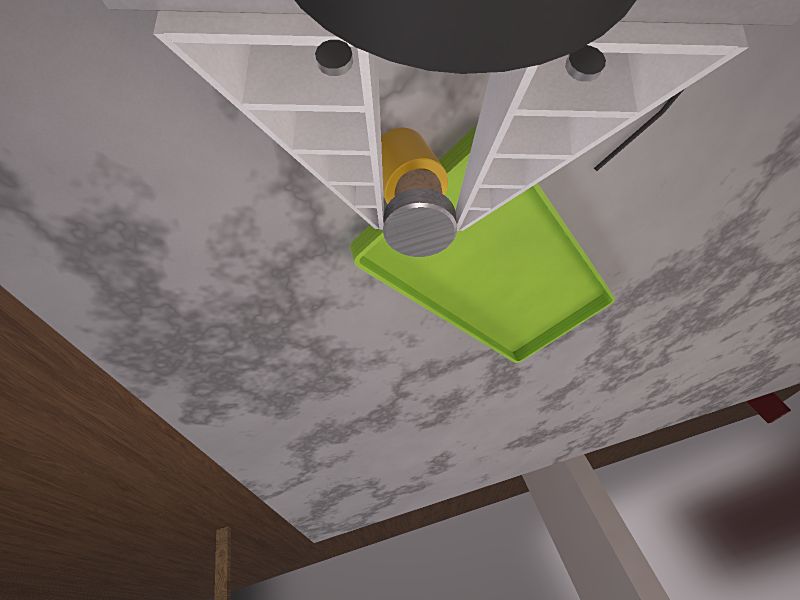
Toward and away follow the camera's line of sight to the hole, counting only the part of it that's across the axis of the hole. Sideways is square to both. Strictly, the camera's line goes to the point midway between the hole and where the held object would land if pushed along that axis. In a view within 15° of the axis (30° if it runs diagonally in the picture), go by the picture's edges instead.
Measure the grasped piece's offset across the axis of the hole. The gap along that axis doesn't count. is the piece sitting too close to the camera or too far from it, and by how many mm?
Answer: too close to the camera, 3.5 mm

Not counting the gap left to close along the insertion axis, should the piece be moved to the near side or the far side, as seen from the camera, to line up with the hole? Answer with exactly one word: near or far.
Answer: far

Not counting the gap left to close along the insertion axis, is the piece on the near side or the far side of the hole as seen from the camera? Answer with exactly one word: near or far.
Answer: near

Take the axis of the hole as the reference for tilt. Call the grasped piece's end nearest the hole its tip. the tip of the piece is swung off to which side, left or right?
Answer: right
